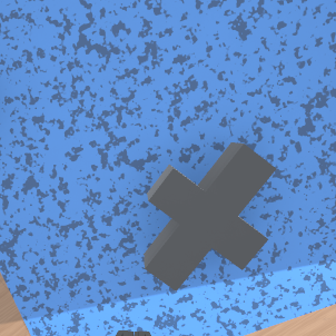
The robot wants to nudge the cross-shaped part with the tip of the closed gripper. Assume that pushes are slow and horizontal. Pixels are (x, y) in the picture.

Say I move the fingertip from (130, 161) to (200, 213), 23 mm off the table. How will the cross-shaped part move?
It slides along with almost no turn.
